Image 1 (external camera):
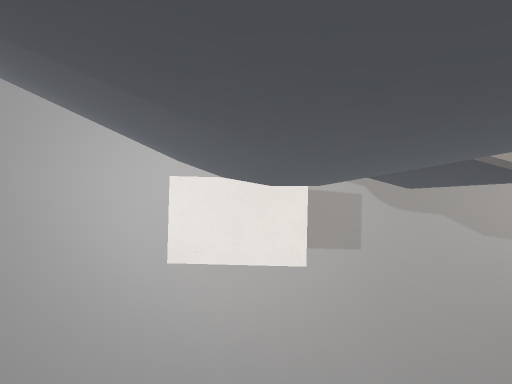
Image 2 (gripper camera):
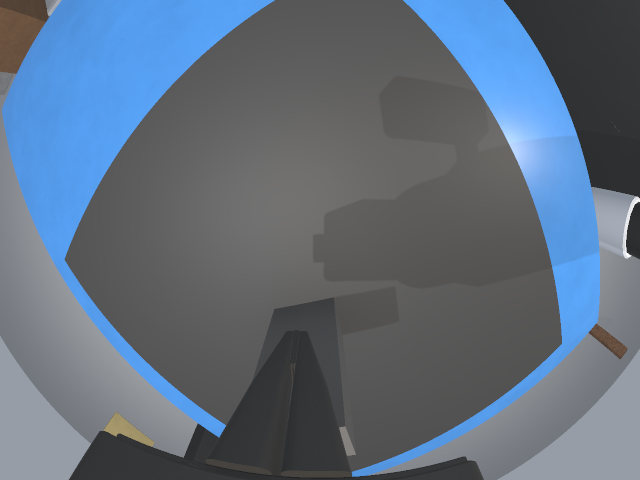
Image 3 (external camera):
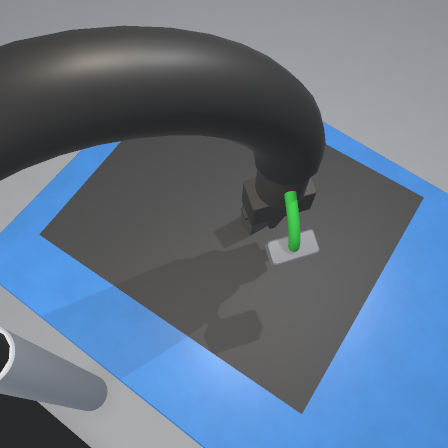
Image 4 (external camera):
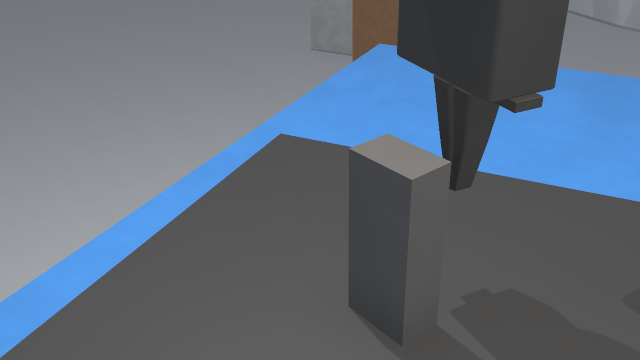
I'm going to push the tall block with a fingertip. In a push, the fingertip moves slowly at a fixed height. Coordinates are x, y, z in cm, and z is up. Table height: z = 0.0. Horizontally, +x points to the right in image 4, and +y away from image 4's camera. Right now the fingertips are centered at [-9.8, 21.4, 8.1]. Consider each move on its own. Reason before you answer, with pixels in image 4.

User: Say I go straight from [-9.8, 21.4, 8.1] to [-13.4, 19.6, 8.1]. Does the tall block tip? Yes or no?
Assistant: Center of mass: [395, 241]
Path: [458, 187] to [399, 203]
The push is 8.1 cm up, and the edge of the base is 1.6 cm past the center of mass.
Tipping takes table friction over about 0.2, and most tables have more.
Answer: Yes

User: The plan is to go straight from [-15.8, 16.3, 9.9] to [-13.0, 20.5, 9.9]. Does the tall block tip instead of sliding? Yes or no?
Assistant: Center of mass: [395, 241]
Path: [361, 207] to [405, 167]
The push is 9.9 cm up, and the edge of the base is 1.6 cm past the center of mass.
Tipping takes table friction over about 0.2, and most tables have more.
Answer: Yes

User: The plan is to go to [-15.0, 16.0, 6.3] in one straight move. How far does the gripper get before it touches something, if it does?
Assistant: Path of the gripper's tip: [458, 187] to [374, 268]
Height above the table: 8.1 cm to 6.3 cm
After 1.6 cm, a finger hits the tall block at [445, 159].
Answer: About 1.6 cm

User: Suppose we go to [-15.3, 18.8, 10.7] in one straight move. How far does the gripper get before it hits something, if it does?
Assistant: Path of the gripper's tip: [458, 187] to [366, 169]
Height above the table: 8.1 cm to 10.7 cm
After 1.9 cm, a finger hits the tall block at [434, 154].
Answer: About 1.9 cm
